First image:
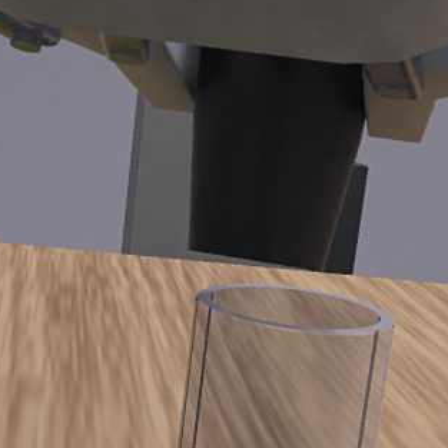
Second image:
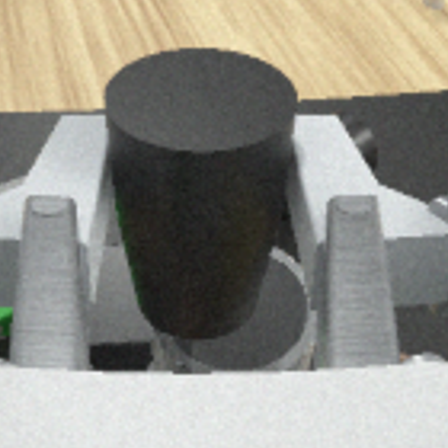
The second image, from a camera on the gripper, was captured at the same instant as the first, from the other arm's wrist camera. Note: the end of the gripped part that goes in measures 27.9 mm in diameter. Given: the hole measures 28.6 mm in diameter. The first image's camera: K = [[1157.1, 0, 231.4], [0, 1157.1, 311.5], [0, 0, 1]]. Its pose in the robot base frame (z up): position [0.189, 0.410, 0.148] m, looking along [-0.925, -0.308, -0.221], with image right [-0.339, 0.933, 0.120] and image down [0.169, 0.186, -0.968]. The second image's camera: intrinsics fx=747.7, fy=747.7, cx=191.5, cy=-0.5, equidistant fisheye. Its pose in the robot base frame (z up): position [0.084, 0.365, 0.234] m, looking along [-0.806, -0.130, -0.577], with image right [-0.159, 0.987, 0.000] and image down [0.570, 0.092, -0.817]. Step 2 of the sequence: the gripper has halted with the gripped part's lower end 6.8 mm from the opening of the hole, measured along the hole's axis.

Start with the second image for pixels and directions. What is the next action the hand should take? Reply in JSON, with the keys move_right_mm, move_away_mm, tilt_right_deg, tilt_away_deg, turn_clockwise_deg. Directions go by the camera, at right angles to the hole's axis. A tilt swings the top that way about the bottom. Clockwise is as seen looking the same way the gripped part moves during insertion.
{"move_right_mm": 7.3, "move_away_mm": 1.9, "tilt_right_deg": 0, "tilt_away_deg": -11, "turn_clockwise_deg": 0}
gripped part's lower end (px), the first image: (255, 261)
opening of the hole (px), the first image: (295, 306)
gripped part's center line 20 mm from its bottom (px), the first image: (274, 140)
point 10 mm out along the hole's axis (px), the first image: (303, 247)
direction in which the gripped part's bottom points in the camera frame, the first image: [-0.16, 0.99, 0.04]
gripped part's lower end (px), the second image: (197, 294)
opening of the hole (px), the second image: (235, 306)
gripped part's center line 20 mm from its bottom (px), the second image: (198, 215)
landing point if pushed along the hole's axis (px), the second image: (197, 312)
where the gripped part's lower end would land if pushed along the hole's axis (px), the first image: (250, 301)
